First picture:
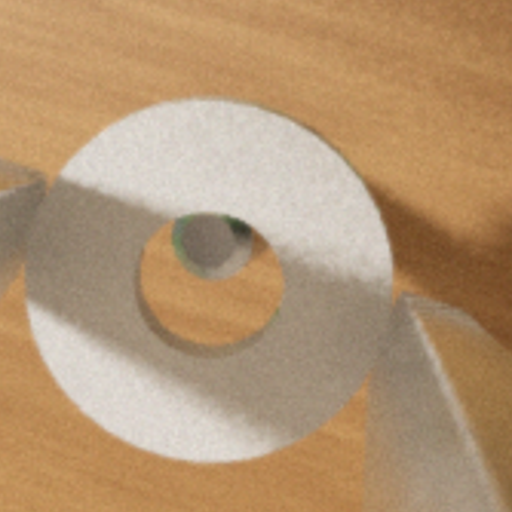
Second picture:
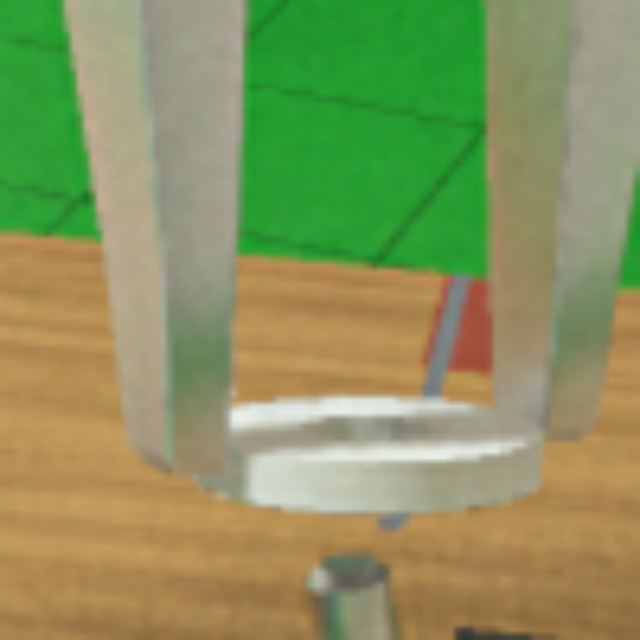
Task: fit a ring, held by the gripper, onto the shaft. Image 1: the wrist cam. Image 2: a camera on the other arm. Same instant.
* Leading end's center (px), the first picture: (213, 274)
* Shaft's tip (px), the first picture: (208, 241)
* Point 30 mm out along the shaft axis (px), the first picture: (102, 309)
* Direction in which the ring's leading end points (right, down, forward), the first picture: [0.02, -0.21, 0.98]
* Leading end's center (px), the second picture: (366, 478)
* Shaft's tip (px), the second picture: (346, 562)
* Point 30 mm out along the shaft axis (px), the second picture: (302, 245)
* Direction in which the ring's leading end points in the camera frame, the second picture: [0.00, 0.98, 0.21]
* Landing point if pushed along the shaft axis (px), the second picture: (377, 556)
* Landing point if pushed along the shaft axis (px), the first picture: (234, 259)

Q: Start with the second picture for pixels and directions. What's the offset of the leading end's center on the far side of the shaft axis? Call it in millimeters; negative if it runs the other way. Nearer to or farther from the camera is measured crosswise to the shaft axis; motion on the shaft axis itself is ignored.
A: 0.6

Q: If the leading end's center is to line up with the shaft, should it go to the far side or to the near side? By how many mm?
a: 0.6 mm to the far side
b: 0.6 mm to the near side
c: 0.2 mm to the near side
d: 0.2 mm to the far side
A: b

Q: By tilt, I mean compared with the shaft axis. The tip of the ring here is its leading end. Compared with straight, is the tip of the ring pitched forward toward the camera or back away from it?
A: The tip is pitched forward toward the camera.

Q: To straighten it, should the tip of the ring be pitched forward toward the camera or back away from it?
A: The tip should be pitched back away from the camera.

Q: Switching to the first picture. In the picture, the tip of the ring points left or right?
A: left

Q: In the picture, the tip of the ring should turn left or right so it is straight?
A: right
